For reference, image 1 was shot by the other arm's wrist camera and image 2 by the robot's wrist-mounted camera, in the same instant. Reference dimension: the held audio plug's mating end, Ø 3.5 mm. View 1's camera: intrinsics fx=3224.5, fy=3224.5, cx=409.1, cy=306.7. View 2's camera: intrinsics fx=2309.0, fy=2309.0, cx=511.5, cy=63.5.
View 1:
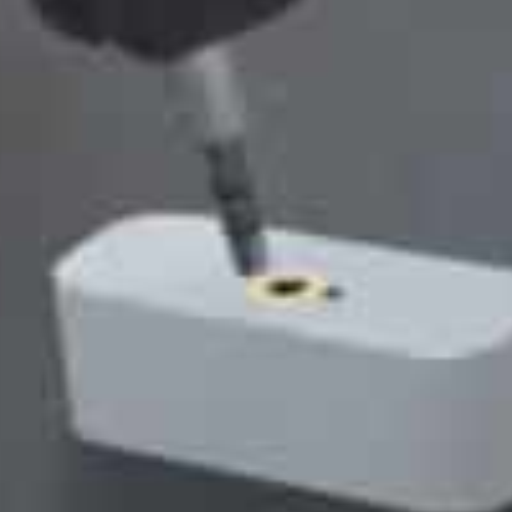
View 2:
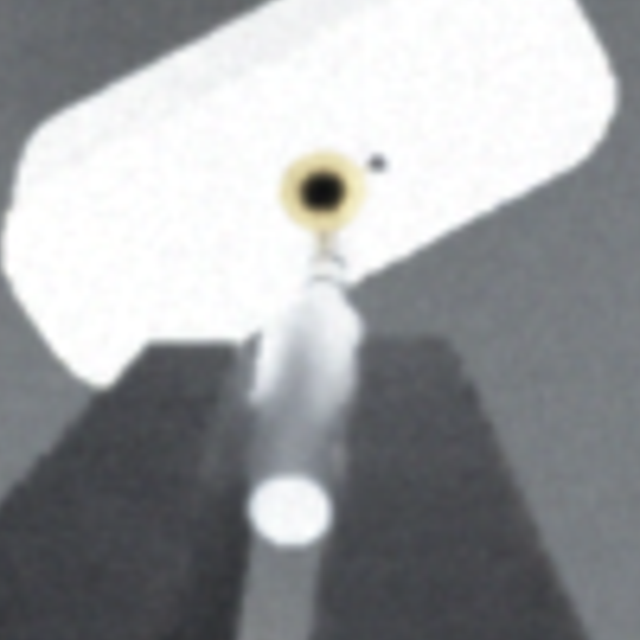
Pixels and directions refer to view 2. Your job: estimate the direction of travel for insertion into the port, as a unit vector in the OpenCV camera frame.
[-0.13, -0.29, 0.95]
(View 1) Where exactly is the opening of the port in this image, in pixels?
(288, 287)
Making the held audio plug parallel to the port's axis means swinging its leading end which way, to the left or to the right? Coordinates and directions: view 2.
Left
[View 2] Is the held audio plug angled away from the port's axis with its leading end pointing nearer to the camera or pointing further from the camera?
Nearer
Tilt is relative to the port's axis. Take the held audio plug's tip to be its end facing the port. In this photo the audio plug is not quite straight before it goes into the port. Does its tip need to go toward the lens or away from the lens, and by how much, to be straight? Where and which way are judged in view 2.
Away from the lens, 6°
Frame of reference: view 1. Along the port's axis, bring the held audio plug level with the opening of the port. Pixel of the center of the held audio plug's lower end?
(257, 299)
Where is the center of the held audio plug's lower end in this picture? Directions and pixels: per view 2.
(330, 246)
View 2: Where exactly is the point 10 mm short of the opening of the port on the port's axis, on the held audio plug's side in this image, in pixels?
(330, 239)
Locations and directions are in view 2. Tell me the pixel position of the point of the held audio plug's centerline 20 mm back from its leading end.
(308, 385)
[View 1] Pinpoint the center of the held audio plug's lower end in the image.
(254, 272)
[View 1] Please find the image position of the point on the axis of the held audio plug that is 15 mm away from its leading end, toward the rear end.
(211, 119)
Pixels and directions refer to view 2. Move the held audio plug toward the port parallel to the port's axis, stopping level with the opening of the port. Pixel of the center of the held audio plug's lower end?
(328, 233)
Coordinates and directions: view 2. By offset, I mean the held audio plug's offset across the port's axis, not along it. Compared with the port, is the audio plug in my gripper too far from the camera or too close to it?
It's too far from the camera.
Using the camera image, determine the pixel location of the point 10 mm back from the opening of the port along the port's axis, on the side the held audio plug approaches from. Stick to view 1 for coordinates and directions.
(278, 186)
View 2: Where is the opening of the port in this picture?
(322, 191)
